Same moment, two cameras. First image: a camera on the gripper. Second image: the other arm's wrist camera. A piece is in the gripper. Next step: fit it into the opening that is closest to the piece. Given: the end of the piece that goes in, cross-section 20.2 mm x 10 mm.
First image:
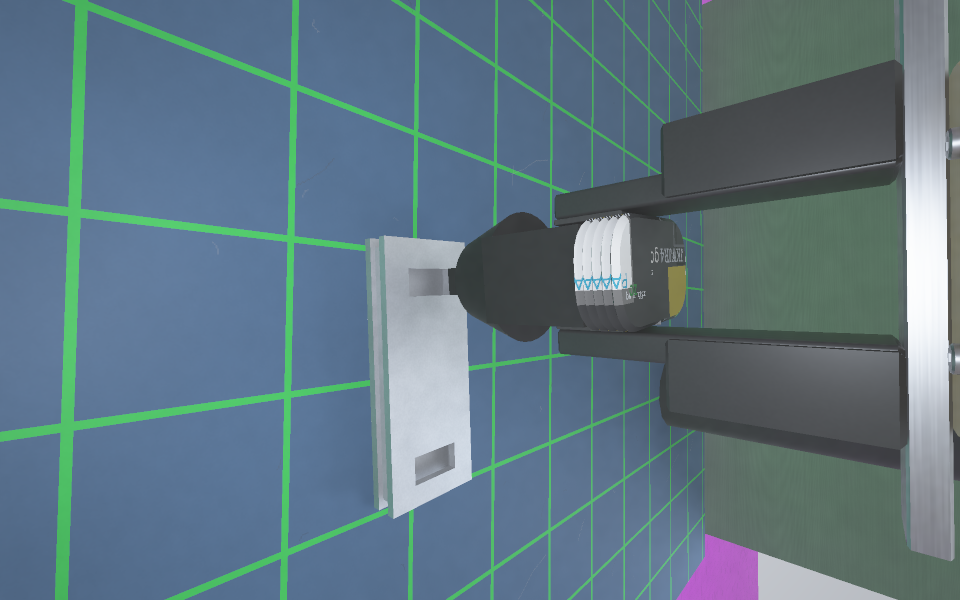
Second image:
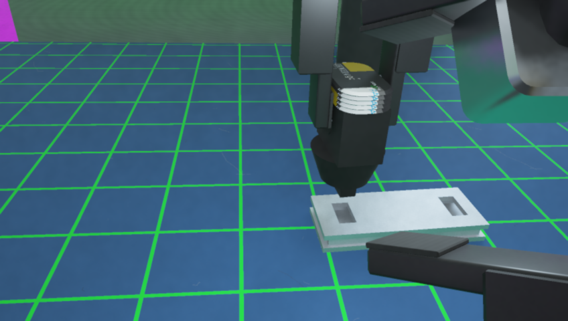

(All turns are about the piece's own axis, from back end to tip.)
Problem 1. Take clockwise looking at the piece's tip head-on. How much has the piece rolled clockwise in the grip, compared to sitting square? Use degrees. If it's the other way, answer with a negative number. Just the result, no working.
+3
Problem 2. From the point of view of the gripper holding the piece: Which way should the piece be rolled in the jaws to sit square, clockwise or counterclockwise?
clockwise
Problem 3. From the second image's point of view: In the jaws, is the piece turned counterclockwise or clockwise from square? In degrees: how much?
3° counterclockwise
